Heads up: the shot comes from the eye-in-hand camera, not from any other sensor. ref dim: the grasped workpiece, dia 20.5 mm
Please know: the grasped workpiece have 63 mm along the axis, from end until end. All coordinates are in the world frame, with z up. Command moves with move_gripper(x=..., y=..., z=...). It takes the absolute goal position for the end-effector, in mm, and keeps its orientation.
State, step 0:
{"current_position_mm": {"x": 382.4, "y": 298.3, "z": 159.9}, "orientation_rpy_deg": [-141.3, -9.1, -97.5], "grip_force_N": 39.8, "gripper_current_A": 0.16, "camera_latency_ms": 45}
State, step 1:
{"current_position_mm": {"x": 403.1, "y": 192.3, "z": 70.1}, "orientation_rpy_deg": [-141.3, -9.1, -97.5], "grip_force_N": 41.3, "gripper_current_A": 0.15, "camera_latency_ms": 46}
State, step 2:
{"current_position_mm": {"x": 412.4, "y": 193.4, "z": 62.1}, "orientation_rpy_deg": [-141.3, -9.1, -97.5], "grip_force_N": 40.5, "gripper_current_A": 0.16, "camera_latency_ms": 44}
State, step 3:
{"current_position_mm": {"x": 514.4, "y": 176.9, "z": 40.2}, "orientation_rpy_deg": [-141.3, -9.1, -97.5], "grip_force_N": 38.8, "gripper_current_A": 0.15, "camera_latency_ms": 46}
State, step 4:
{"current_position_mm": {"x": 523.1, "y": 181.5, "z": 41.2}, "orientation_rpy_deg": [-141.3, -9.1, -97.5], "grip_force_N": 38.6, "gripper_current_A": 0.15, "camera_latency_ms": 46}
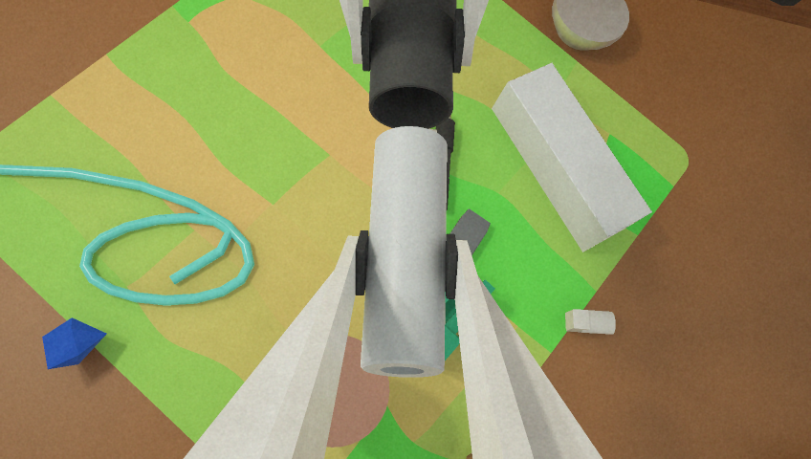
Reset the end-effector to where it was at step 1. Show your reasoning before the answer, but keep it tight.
Now at {"x": 523.1, "y": 181.5, "z": 41.2}
Move by {"x": -120.0, "y": 10.8, "z": 28.9}
x: 523.1 - 120.0 = 403.1
y: 181.5 + 10.8 = 192.3
z: 41.2 + 28.9 = 70.1
Answer: move_gripper(x=403.1, y=192.3, z=70.1)
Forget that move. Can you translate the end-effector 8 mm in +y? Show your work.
Now at {"x": 523.1, "y": 181.5, "z": 41.2}
Move by {"x": 0.0, "y": 8.0, "z": 0.0}
x: 523.1 + 0.0 = 523.1
y: 181.5 + 8.0 = 189.5
z: 41.2 + 0.0 = 41.2
Answer: move_gripper(x=523.1, y=189.5, z=41.2)
